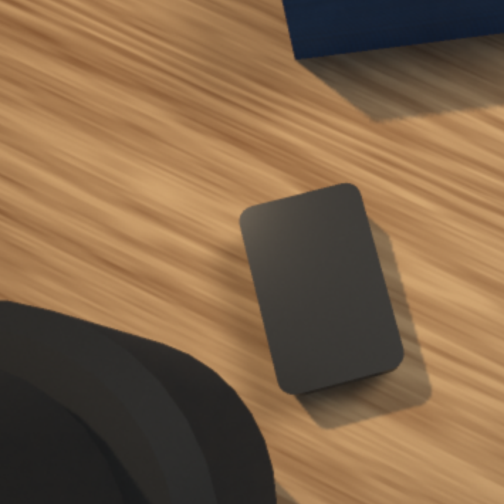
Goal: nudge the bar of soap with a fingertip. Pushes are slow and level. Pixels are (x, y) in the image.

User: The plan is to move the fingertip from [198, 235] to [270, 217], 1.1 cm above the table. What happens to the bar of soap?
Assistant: It slides, and turns clockwise by about 15° (seen from above).
